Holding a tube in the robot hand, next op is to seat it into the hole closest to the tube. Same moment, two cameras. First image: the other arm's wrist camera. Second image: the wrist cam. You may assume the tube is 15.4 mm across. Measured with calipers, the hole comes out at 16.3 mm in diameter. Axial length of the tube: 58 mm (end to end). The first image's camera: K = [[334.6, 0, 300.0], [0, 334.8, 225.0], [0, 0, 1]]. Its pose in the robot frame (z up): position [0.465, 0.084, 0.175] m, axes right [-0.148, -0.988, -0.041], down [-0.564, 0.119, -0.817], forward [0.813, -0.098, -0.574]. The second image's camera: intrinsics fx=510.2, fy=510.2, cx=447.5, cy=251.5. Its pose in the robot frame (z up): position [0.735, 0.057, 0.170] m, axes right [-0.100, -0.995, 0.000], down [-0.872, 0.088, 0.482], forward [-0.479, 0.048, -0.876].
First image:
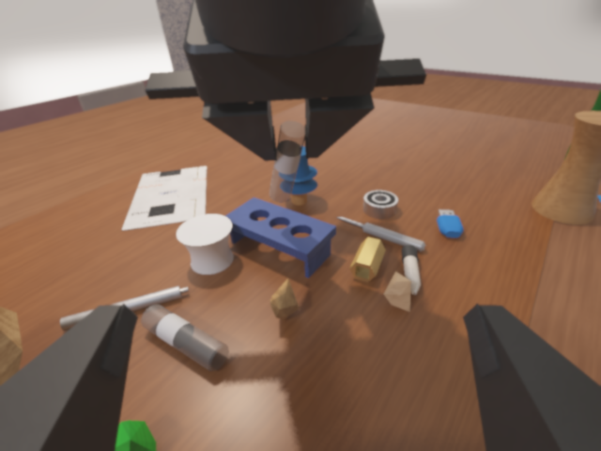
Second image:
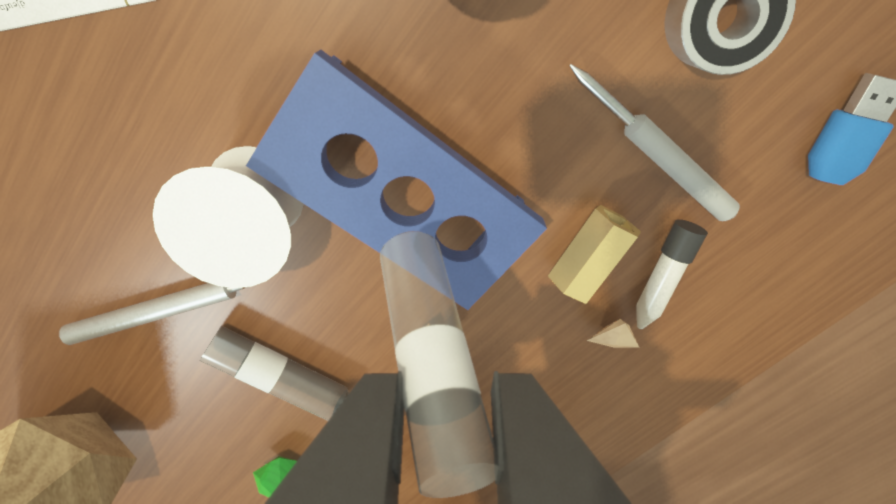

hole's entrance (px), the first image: [279, 222]
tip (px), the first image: [279, 195]
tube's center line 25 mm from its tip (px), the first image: [285, 170]
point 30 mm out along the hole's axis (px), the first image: [276, 188]
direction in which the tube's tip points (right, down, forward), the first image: [-0.19, 0.59, 0.78]
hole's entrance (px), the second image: [407, 201]
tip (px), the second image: [409, 250]
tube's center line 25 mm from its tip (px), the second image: [427, 331]
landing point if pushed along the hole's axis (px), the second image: [415, 209]
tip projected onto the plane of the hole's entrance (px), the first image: [282, 224]
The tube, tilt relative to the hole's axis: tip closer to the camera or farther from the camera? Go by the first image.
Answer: farther
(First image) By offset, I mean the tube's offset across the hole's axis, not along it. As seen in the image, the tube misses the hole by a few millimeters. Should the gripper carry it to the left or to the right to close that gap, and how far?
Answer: To the left, 2.0 mm
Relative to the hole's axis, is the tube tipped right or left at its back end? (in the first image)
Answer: right
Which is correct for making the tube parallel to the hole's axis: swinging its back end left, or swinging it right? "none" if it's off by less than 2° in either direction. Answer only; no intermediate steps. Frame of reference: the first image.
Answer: left
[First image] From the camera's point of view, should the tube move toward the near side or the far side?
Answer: Toward the far side.
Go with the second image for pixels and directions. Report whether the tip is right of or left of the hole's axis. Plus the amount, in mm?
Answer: 2.6 mm right
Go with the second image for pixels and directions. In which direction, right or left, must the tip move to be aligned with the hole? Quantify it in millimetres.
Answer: 2.6 mm left
